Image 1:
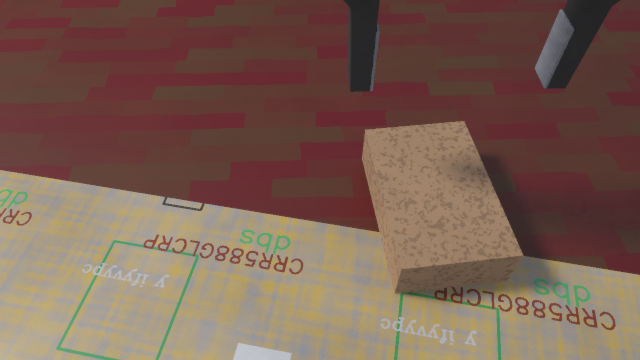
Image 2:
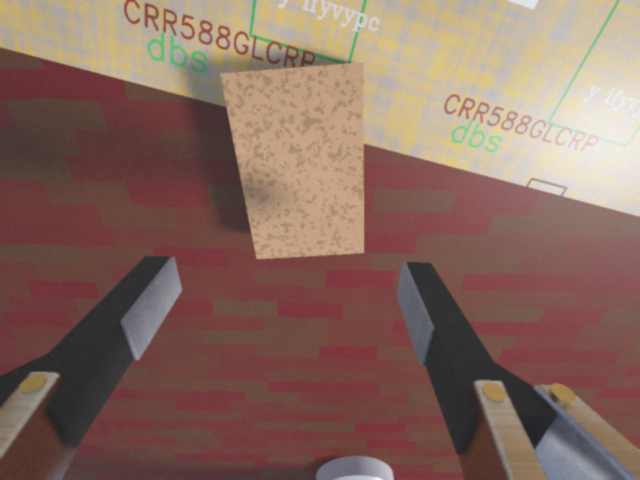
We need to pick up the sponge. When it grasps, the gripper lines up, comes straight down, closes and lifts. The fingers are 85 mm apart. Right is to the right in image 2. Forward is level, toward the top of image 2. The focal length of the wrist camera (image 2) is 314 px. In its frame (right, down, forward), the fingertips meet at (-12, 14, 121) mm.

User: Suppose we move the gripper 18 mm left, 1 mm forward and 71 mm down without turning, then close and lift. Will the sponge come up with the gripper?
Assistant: No

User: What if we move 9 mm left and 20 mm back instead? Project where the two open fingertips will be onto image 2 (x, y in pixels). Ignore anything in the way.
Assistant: (167, 313) and (371, 317)

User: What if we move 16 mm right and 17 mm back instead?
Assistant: (227, 307) and (433, 312)

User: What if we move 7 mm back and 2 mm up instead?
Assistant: (180, 290) and (397, 295)
